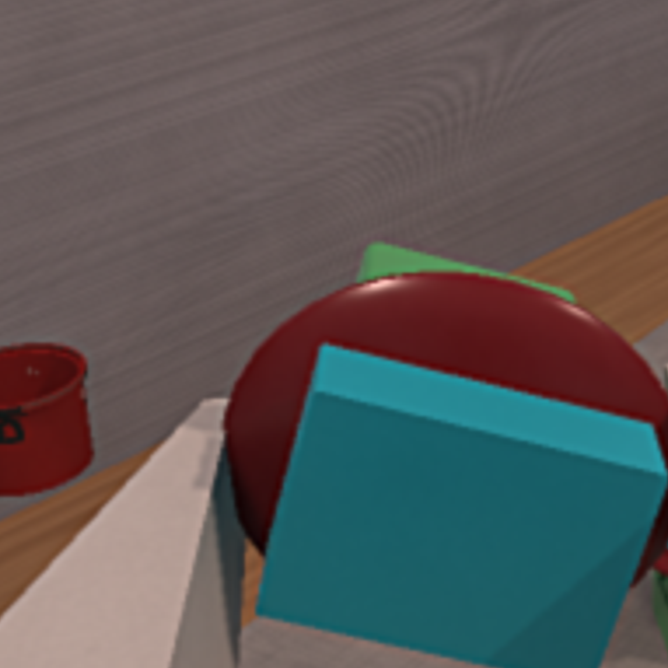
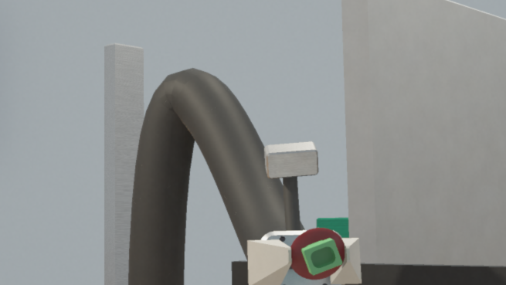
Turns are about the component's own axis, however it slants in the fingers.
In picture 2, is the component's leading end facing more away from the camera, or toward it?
Toward
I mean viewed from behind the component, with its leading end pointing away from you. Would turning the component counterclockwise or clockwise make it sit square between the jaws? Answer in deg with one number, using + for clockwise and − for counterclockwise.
-19
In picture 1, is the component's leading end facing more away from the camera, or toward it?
Away
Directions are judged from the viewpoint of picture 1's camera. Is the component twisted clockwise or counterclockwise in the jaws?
Clockwise
